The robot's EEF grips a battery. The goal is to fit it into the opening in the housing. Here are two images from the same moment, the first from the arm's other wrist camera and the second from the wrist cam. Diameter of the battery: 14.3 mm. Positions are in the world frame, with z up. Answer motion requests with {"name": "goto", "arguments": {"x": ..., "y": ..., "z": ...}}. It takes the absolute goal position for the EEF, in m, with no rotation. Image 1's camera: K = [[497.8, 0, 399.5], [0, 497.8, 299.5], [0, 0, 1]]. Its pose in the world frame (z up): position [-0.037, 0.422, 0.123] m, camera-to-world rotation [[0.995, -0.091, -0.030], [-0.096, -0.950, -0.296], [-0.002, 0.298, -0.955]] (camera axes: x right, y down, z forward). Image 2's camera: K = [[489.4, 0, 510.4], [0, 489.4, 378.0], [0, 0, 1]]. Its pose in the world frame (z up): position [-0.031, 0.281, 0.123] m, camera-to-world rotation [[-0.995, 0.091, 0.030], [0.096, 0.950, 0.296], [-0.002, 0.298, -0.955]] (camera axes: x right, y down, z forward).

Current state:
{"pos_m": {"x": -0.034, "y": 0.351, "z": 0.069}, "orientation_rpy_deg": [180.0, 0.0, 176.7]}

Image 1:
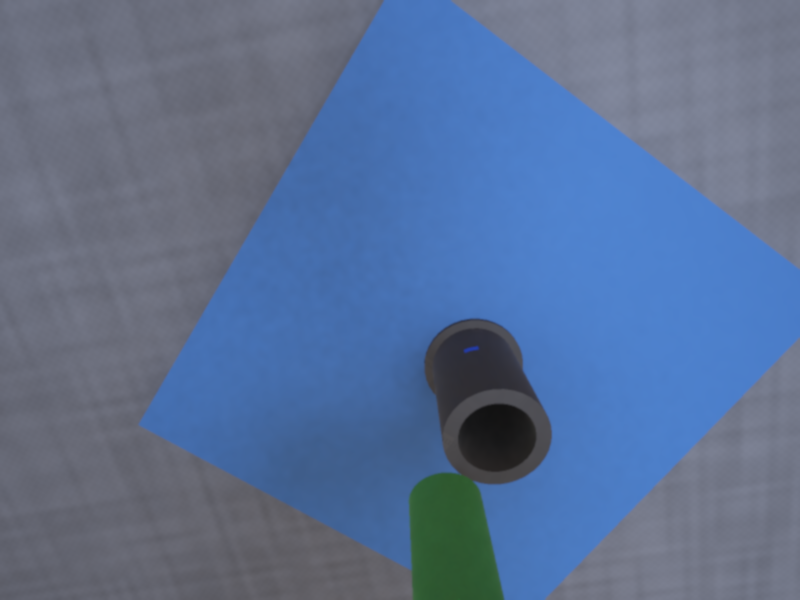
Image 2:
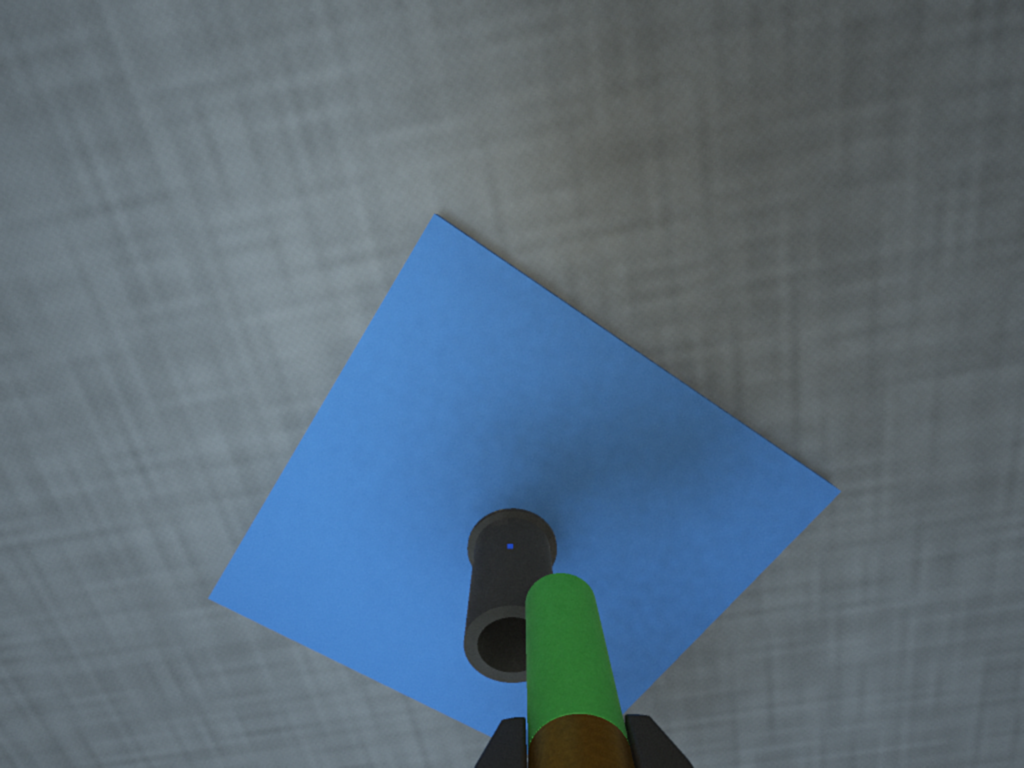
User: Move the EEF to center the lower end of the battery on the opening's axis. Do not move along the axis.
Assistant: {"name": "goto", "arguments": {"x": -0.023, "y": 0.363, "z": 0.069}}
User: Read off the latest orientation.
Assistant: [180.0, 0.0, 176.7]
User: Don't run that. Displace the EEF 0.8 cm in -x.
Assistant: {"name": "goto", "arguments": {"x": -0.042, "y": 0.351, "z": 0.069}}
